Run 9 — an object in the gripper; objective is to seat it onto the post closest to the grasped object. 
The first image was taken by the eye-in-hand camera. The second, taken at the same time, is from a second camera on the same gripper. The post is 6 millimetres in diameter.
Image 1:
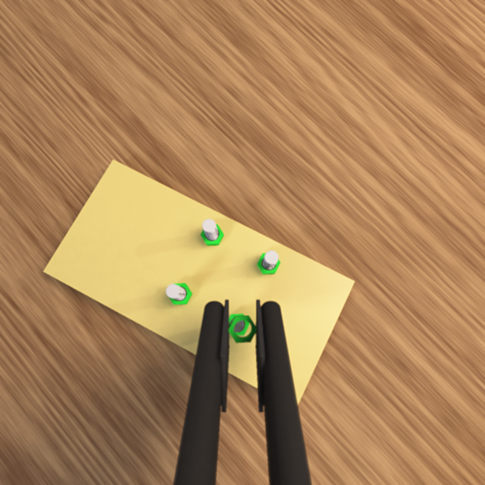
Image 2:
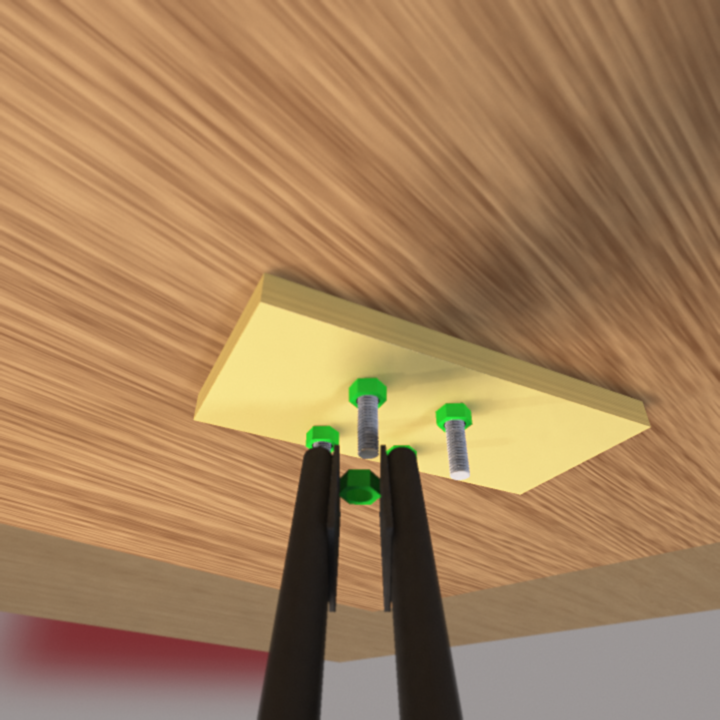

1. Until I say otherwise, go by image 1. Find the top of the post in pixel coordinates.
(237, 325)

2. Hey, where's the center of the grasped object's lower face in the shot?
(242, 327)

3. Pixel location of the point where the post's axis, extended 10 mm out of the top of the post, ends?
(236, 325)

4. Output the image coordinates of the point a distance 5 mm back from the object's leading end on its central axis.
(242, 329)

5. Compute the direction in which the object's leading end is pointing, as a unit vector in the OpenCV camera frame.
[-0.05, 0.08, 1.00]

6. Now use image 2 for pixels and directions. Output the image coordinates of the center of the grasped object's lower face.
(360, 478)

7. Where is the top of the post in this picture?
(368, 454)

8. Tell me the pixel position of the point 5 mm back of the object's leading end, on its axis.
(359, 495)

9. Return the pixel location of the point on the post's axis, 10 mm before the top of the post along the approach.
(368, 490)

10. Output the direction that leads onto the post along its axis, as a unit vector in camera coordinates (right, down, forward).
[0.00, -0.81, 0.58]

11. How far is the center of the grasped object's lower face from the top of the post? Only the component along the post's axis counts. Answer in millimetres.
7.1 mm

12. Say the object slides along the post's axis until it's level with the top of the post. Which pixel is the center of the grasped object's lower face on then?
(360, 453)

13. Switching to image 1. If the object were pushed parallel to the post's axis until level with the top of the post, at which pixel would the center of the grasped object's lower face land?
(242, 327)

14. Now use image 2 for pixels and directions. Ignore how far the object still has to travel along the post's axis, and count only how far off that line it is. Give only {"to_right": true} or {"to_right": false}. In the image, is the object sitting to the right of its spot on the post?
{"to_right": false}

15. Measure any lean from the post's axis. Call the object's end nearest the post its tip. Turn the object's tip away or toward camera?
toward

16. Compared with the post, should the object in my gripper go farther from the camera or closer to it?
It should go farther from the camera.

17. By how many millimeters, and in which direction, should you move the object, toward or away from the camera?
1.0 mm away from the camera

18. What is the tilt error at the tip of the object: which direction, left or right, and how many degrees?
Right, 2.7°

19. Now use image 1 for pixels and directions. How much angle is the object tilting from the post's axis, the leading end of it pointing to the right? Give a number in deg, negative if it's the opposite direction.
-2.8

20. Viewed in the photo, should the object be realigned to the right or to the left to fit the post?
Left
